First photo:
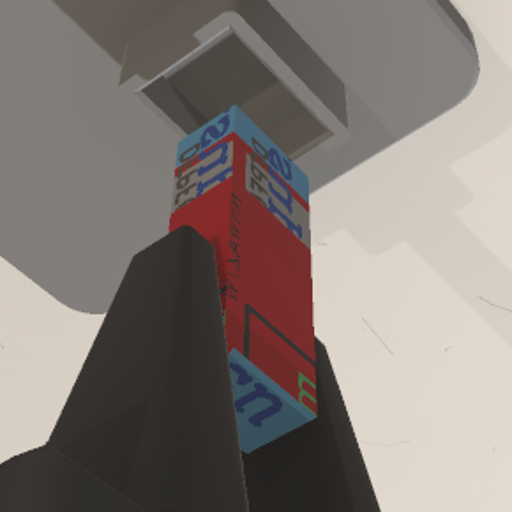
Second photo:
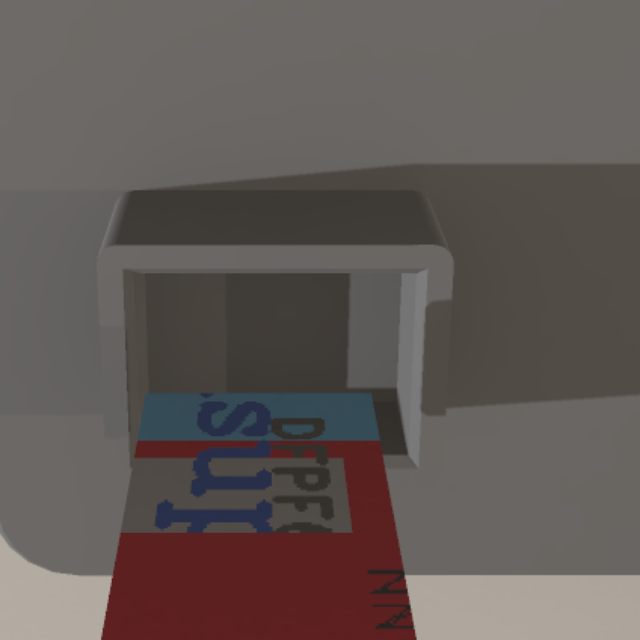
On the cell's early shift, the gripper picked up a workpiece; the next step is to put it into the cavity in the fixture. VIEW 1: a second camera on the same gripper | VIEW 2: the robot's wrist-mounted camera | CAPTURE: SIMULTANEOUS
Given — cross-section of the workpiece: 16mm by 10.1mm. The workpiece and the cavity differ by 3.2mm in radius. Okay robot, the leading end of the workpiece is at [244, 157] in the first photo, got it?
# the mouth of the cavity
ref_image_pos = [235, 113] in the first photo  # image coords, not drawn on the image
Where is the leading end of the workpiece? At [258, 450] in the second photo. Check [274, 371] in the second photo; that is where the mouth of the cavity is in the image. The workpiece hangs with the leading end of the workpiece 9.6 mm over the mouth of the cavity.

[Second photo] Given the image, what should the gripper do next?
It's lined up and straight, so slide it straight in.
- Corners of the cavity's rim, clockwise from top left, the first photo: [140, 93], [229, 31], [327, 133], [240, 188]
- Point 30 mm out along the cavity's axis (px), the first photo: [228, 255]
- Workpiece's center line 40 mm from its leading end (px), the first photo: [236, 378]
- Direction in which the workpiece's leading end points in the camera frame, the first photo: [-0.01, -0.61, 0.79]
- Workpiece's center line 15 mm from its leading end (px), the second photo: [258, 597]
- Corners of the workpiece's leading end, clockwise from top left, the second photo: [155, 395], [362, 395], [358, 502], [158, 502]
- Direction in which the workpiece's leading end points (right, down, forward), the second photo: [0.00, -0.28, 0.96]
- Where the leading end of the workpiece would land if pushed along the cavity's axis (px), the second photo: [258, 380]
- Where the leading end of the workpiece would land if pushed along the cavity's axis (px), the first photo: [245, 116]
